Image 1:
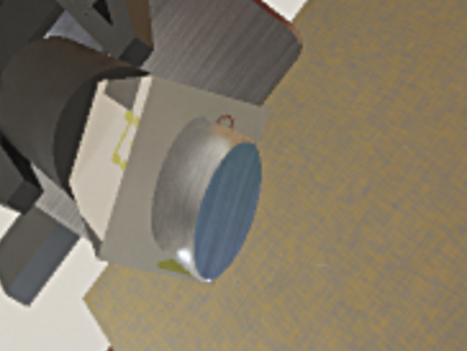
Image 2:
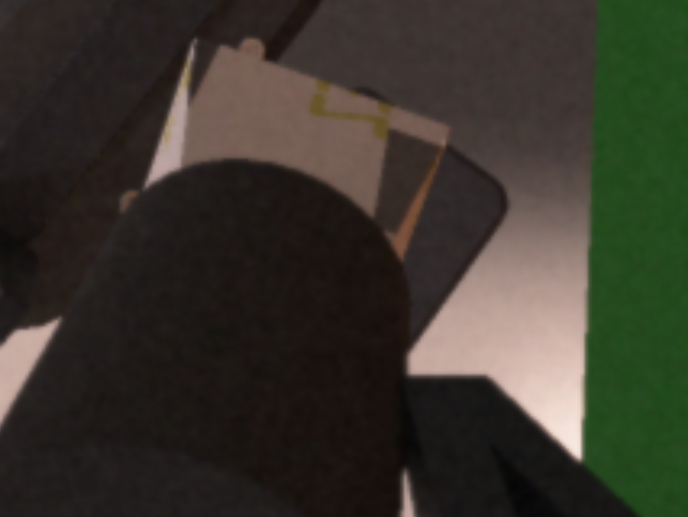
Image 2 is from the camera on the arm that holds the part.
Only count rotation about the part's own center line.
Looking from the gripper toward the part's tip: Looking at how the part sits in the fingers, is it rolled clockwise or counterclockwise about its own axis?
Clockwise
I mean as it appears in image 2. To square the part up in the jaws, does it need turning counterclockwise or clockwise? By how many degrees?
Counterclockwise, 19 deg
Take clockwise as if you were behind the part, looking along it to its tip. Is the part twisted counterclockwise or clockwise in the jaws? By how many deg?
Clockwise, 19 deg
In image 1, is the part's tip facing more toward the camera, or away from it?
Toward
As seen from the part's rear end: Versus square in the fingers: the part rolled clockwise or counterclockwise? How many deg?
Clockwise, 19 deg
